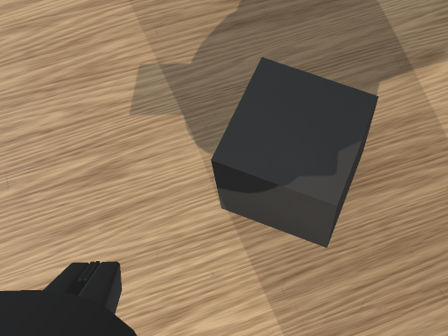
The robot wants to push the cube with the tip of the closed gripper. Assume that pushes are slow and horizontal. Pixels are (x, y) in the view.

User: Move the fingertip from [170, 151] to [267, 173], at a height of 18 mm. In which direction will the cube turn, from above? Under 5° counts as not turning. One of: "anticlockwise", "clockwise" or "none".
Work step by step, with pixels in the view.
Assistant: In the view, it goes mostly right.
The center of mass is at [295, 155]. Projected to the push's height, it's at [294, 166].
The push's line passes below the center of mass.
Pushing right, below the center of mass, turns it counterclockwise.
Answer: anticlockwise
